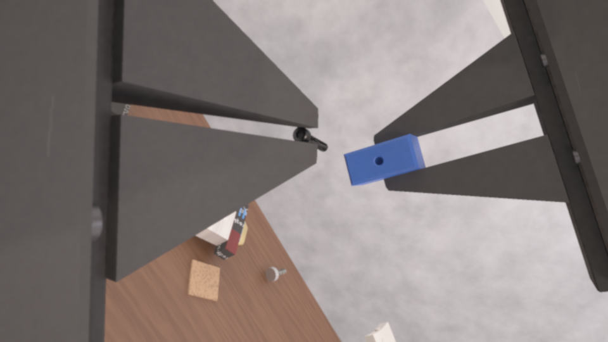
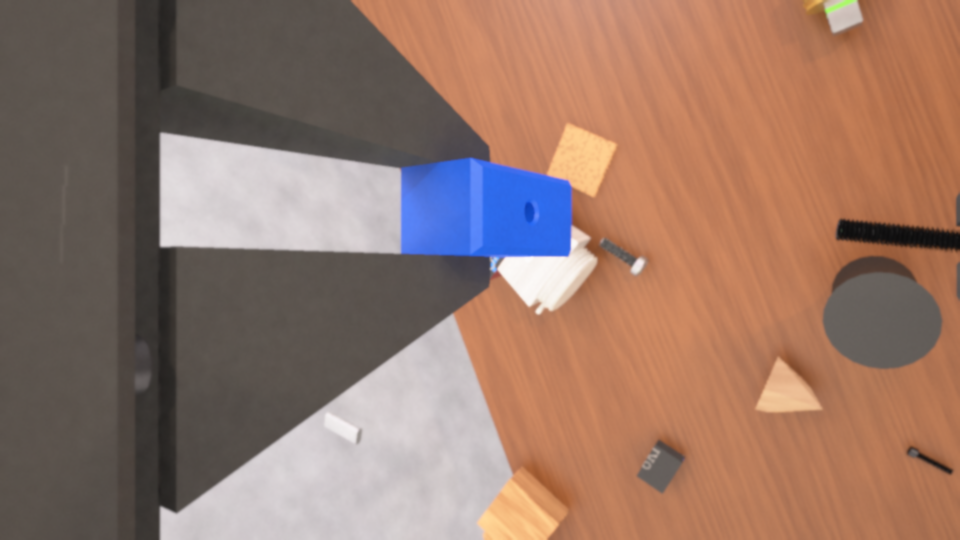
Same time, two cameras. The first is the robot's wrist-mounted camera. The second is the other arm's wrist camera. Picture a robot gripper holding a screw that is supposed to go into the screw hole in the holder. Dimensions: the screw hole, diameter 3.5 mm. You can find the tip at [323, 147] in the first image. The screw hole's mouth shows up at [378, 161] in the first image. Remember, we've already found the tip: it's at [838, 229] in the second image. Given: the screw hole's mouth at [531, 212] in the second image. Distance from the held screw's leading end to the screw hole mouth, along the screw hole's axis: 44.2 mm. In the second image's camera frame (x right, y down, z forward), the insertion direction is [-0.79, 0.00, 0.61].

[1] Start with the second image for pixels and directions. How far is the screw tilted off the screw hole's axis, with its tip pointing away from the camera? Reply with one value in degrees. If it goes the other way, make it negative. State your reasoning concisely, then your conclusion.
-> If it were straight, the screw would be seen about 83° from end-on
It's seen about 80° from end-on
Its back end leans 83 - 80 = 3° closer to the camera, so its tip points farther from the camera
So: 3
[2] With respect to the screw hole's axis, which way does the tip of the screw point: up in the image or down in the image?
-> up
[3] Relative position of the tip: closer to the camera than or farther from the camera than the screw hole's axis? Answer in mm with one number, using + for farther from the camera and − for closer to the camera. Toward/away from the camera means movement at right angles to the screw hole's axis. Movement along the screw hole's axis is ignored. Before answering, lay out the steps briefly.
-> The second image: tip at [838, 229], screw hole at [531, 212]
The first image: tip at [323, 147], screw hole at [378, 161]
Let g be the gap along the axis, d the offset away from the second image's camera, and s the offset downward in the second image
s ≈ 4.7 mm
In the second image it looks 39.1 mm out along the axis: 0.84 g + 0.54 d - 0.01 s = 39.1
In the first image it looks 17.6 mm out along the axis: 0.29 g + 0.87 d + 0.41 s = 17.6
Solving: g = 44.6 mm, d = 3.2 mm
So: 3.2
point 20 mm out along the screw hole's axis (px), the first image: [362, 159]
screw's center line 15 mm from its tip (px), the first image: [303, 136]
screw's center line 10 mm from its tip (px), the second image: [934, 238]
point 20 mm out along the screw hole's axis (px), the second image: [645, 204]
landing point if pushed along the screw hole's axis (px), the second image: [543, 238]
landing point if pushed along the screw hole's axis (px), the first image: [367, 153]
